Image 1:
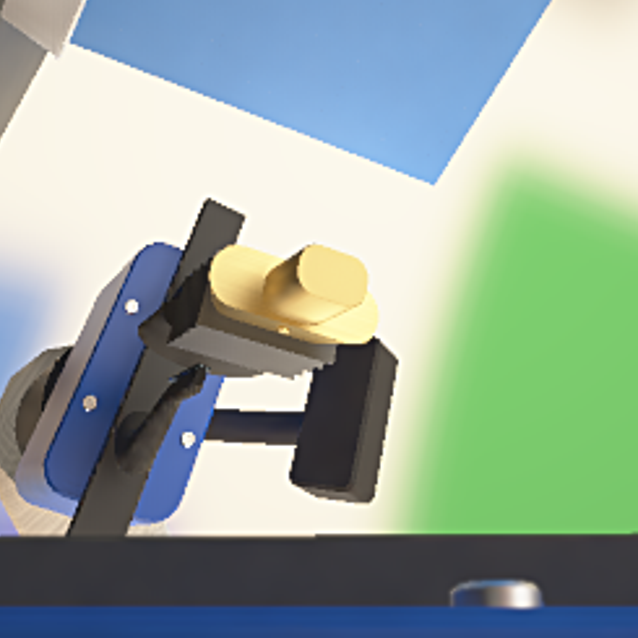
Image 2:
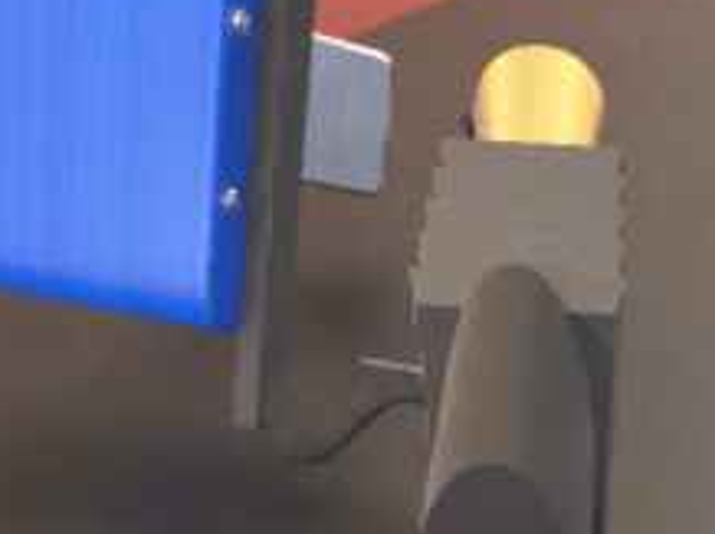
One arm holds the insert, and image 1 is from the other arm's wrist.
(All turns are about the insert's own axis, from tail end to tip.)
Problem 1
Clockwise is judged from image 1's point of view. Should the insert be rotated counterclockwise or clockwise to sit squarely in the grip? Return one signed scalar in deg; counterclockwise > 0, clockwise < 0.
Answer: -6.0
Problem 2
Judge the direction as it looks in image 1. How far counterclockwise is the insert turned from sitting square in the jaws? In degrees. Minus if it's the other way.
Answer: 6.0
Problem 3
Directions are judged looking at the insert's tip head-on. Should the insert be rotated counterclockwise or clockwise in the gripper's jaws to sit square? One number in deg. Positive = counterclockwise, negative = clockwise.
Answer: -6.0
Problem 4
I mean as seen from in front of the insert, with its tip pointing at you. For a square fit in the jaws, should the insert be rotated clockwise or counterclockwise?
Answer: Clockwise
